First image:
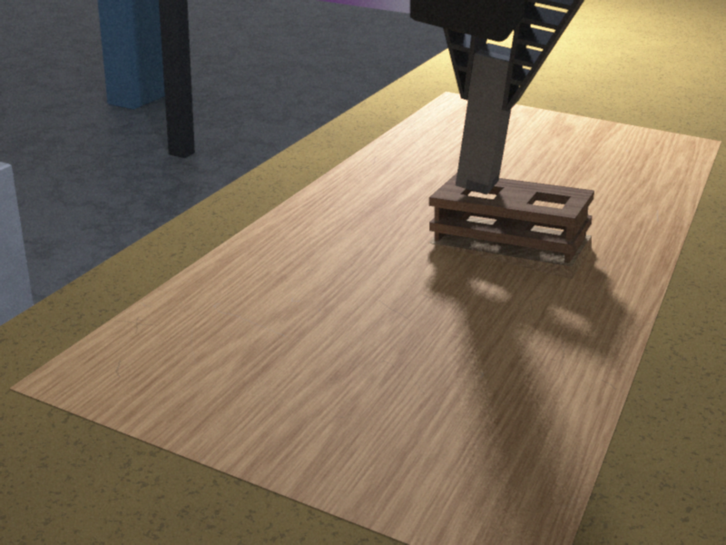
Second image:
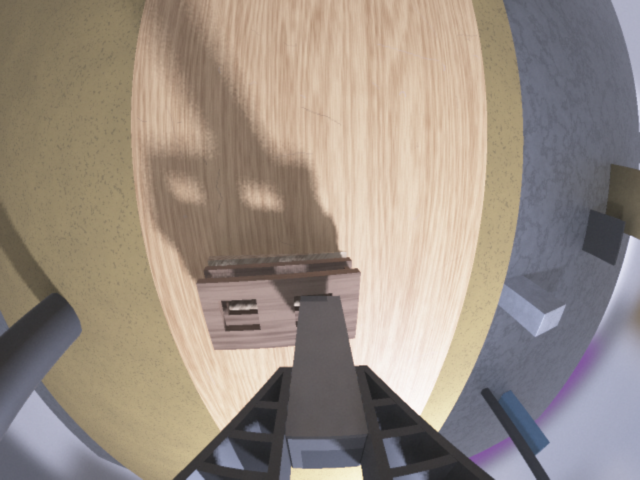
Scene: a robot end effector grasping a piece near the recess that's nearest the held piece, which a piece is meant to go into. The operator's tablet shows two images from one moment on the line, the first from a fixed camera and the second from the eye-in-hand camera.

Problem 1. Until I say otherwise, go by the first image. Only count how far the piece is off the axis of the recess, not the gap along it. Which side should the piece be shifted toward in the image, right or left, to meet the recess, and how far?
Right, 3.2 mm
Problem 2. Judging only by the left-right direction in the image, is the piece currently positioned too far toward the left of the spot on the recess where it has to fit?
Yes
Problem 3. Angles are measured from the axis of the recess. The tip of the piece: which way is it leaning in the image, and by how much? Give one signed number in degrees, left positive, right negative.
7°
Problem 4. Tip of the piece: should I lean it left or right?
Right.
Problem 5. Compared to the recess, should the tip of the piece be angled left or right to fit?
Right.
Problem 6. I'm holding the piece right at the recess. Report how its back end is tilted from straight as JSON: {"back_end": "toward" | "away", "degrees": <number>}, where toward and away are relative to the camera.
{"back_end": "toward", "degrees": 8}
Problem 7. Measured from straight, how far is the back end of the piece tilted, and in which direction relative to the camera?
8°, toward the camera
